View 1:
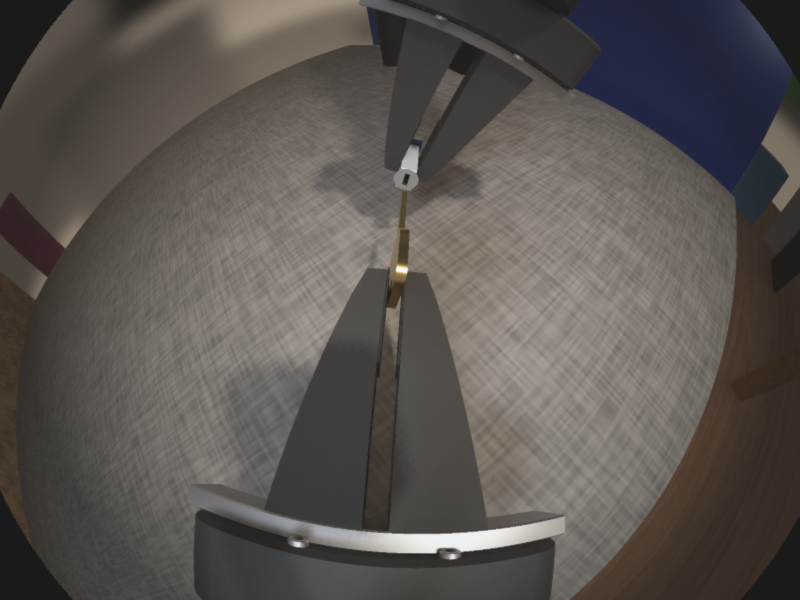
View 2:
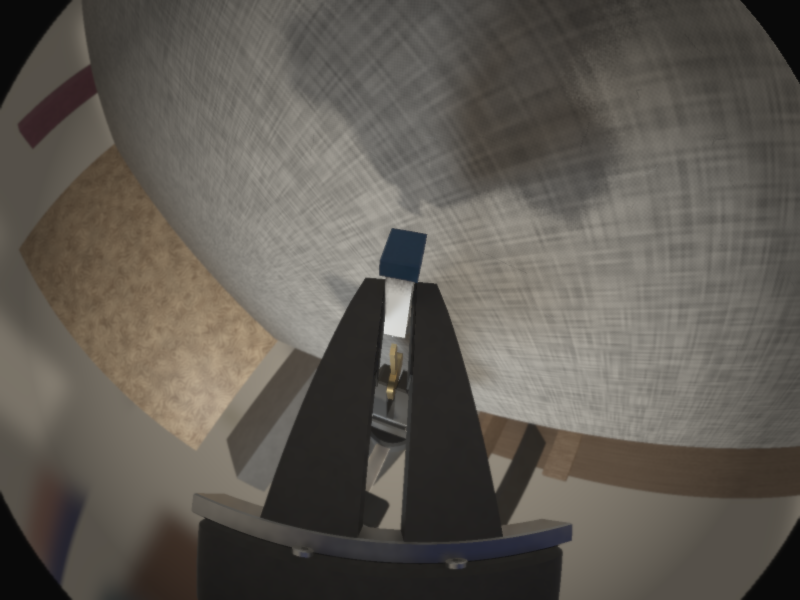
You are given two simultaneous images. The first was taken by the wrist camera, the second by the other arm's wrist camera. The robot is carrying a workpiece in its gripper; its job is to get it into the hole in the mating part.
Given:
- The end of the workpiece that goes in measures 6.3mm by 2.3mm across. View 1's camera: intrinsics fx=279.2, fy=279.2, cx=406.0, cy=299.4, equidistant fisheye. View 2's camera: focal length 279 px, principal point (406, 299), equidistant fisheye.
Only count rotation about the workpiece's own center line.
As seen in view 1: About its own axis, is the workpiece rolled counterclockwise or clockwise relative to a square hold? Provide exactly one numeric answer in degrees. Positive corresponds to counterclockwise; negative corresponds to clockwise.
-7
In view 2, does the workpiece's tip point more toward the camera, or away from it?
Toward
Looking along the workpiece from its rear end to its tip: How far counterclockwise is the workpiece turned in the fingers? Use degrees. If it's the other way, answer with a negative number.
-7
